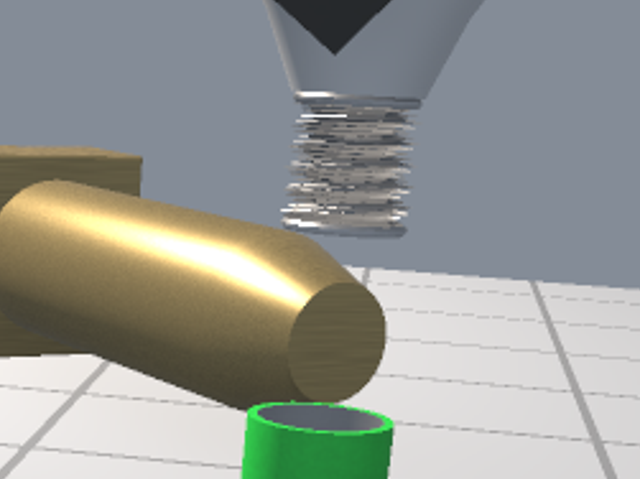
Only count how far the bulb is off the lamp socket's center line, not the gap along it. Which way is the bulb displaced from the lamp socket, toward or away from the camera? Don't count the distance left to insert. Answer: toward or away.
toward

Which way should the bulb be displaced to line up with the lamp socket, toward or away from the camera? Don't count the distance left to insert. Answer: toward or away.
away

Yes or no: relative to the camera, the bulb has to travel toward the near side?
No
